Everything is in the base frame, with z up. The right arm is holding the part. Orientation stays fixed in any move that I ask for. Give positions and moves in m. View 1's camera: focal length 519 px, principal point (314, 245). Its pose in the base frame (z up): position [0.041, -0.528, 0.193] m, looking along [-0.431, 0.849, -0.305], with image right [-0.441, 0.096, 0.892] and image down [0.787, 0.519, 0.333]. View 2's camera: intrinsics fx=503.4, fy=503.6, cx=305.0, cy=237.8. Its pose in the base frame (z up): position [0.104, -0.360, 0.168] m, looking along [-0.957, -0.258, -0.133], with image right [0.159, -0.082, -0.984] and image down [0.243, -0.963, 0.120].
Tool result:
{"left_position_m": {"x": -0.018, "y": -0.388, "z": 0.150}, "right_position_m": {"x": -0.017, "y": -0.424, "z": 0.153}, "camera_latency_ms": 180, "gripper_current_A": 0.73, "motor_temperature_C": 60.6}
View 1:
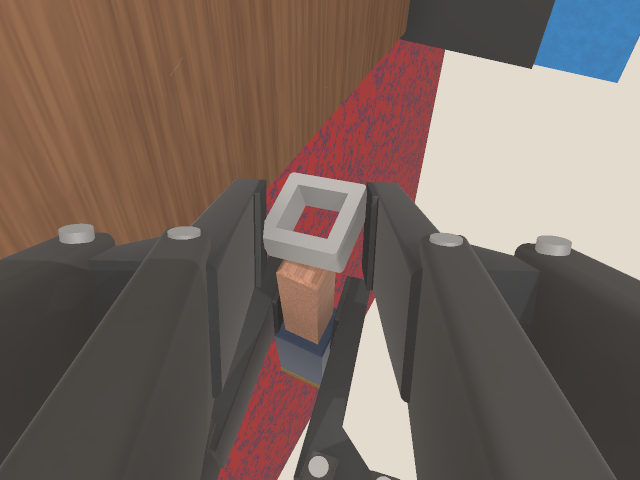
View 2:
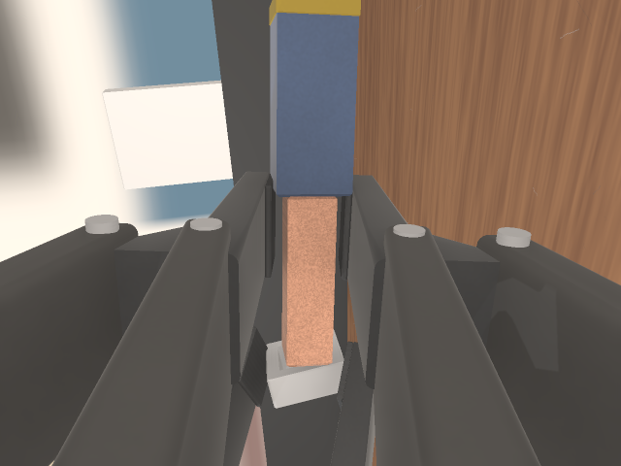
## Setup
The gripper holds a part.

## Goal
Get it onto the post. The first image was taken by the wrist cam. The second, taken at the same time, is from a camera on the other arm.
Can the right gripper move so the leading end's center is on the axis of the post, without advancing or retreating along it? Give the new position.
{"x": -0.009, "y": -0.424, "z": 0.153}
